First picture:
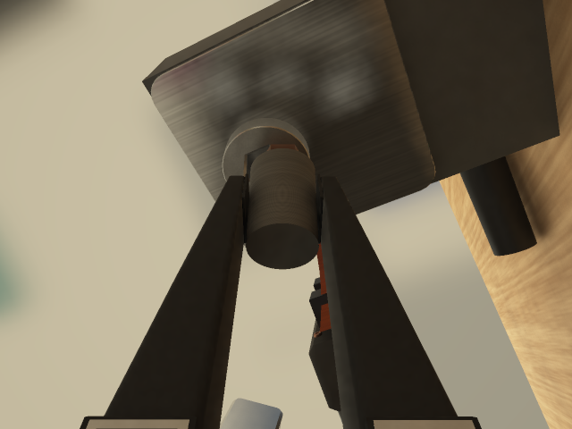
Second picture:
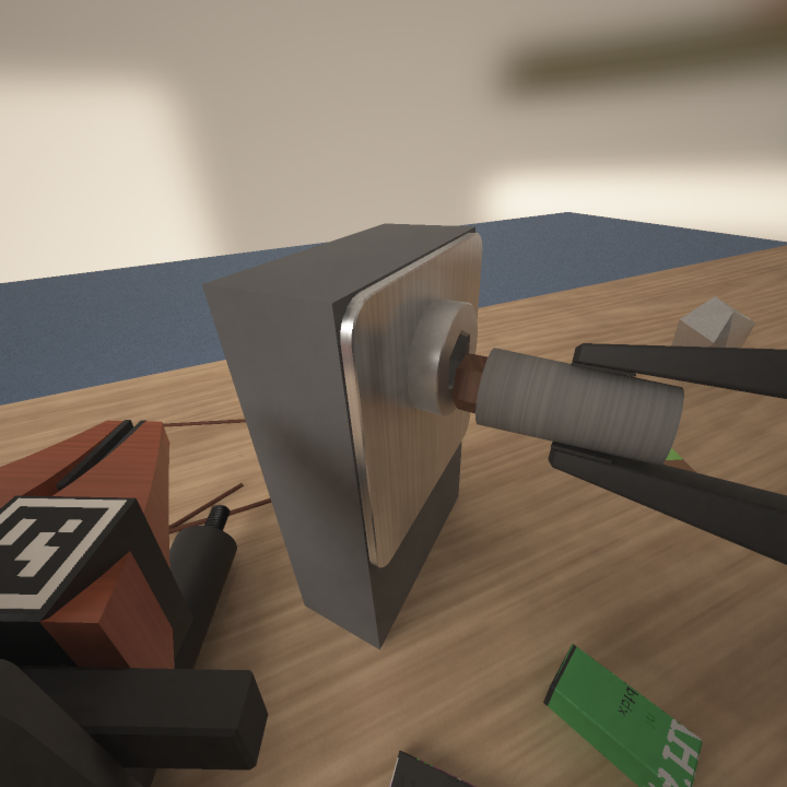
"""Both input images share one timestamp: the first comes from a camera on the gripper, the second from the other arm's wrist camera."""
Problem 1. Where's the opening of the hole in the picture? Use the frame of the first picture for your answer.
(266,168)
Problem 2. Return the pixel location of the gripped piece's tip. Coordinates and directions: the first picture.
(282,162)
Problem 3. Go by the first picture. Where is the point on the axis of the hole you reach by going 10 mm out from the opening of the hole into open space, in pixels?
(265,179)
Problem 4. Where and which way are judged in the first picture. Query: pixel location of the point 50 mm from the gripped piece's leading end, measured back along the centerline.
(282,232)
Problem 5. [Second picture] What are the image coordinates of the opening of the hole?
(459,360)
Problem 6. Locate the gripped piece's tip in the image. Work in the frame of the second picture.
(461,381)
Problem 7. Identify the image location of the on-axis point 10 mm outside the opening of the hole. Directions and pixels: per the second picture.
(490,366)
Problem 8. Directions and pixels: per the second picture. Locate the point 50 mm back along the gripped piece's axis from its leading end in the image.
(637,419)
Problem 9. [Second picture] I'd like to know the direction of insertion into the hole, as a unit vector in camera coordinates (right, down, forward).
[-0.88, -0.22, 0.43]
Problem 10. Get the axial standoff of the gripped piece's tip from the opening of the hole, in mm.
0.8 mm
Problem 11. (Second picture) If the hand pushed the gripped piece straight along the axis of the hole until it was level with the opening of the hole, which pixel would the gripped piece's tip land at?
(458,380)
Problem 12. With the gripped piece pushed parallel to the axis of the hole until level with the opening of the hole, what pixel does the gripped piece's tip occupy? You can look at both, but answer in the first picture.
(282,161)
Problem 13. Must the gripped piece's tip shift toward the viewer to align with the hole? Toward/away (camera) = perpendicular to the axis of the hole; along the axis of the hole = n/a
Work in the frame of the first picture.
No
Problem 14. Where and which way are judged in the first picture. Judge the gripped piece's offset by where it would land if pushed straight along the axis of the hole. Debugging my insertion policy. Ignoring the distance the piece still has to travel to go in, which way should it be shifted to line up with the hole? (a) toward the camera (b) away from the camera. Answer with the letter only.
b
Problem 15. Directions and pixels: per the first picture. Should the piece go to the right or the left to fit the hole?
It should go to the left.
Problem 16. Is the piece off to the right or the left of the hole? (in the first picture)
It's off to the right.
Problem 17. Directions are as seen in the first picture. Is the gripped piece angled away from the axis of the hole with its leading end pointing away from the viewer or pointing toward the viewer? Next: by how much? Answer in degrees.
0°
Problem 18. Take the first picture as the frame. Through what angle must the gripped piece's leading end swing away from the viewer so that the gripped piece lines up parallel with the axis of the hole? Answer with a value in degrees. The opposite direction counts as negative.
0
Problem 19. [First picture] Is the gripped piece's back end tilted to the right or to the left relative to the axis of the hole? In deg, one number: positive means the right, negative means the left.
0
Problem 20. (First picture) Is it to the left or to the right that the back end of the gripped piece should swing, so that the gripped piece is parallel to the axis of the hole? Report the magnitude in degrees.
0°
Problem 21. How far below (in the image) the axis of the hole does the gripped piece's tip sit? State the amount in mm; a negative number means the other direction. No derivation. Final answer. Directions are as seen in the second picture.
6.3
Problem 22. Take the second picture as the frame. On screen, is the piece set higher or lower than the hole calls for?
lower
